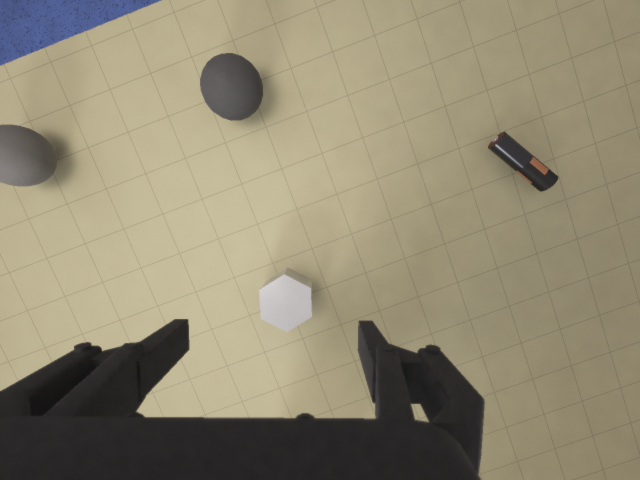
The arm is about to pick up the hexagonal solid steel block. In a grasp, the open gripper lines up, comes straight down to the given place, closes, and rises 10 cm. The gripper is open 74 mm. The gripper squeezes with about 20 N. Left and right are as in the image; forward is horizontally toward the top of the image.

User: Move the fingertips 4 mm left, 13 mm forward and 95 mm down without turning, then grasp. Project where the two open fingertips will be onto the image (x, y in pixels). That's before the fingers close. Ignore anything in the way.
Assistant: (237, 266) and (336, 267)

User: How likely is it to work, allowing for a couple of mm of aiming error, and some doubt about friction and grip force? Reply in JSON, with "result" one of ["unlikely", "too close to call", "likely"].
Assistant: {"result": "unlikely"}
